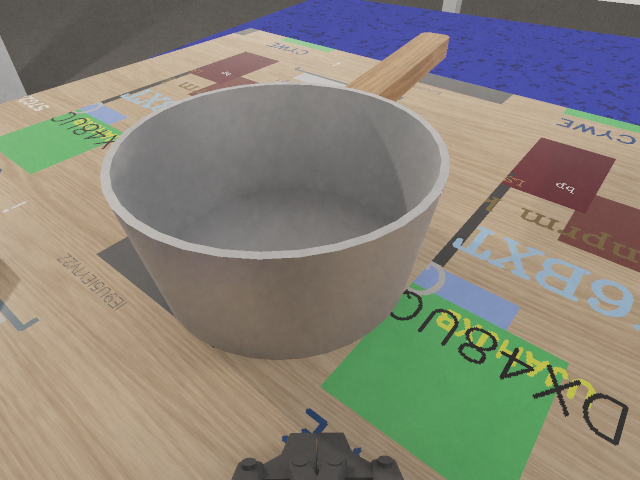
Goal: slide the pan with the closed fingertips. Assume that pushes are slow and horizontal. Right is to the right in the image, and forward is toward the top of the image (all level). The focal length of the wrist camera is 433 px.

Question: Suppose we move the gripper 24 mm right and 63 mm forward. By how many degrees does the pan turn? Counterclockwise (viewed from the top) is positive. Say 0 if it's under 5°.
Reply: 11

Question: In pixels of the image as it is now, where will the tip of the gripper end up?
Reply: (369, 309)

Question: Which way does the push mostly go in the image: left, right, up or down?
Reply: up

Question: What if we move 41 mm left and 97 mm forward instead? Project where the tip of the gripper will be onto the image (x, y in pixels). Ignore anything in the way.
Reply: (239, 258)
